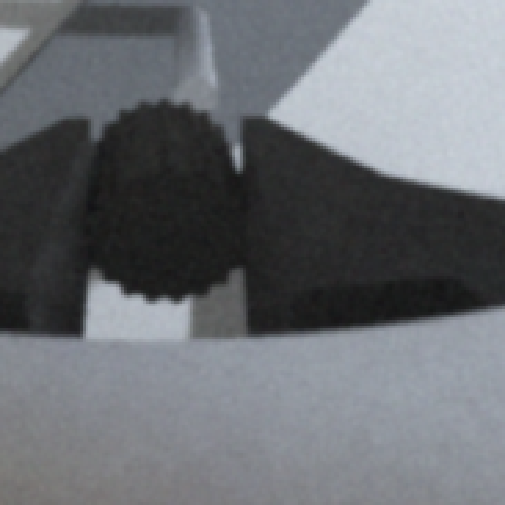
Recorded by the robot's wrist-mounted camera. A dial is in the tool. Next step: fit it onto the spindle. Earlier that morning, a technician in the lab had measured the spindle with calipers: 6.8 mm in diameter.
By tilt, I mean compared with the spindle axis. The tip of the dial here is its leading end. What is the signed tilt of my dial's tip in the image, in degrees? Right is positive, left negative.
-2.5°

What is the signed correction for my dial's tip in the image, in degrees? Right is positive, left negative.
2.5°

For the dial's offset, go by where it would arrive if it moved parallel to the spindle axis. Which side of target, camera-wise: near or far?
Far.

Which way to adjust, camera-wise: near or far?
Near.

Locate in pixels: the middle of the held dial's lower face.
(162, 160)

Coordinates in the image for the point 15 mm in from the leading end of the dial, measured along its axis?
(166, 211)

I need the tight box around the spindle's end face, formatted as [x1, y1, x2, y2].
[173, 77, 217, 116]

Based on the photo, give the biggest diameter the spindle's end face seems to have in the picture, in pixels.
44

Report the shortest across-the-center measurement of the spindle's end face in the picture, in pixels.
39

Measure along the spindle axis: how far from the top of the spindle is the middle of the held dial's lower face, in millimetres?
22.0 mm
